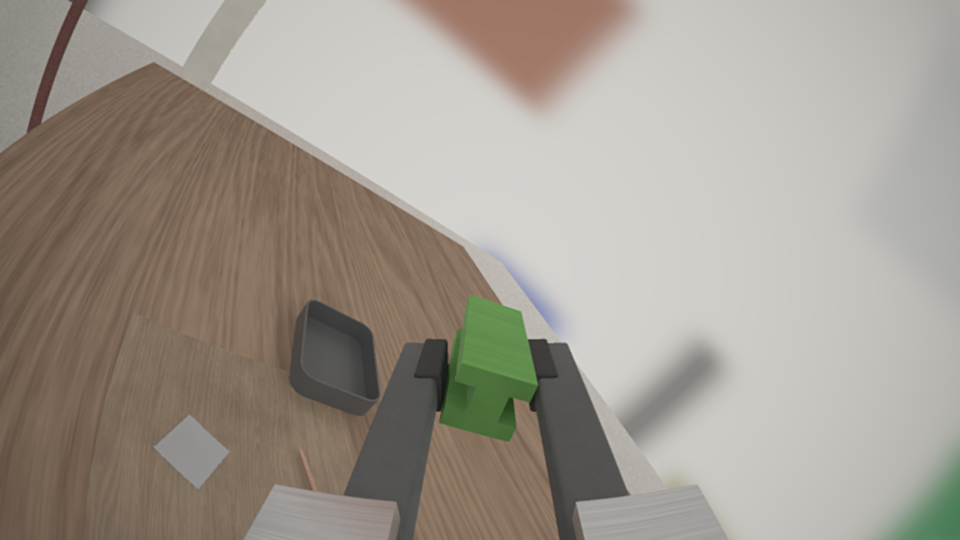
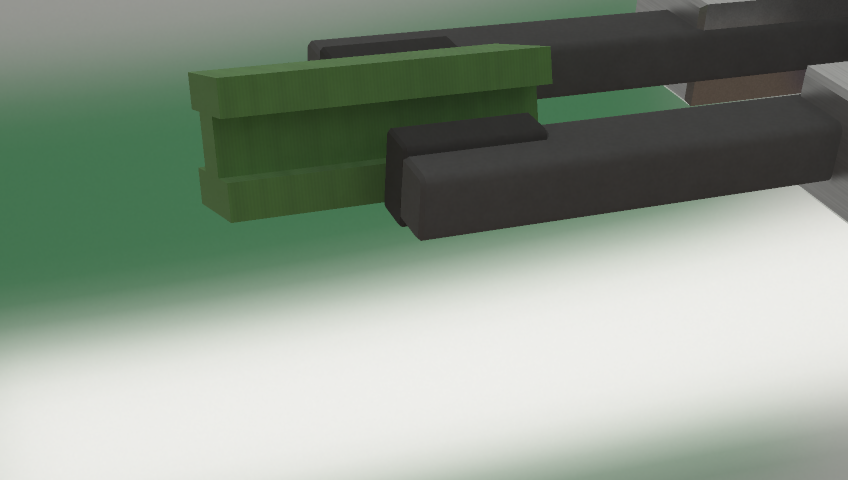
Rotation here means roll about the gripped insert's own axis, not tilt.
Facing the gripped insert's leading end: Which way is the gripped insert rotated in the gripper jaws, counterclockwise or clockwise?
counterclockwise
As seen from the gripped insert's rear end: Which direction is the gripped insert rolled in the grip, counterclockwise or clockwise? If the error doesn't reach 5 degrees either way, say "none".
clockwise
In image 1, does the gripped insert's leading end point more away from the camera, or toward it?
away
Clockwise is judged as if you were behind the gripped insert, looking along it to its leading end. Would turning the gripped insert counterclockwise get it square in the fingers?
yes
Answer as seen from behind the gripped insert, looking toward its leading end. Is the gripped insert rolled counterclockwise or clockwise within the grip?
clockwise
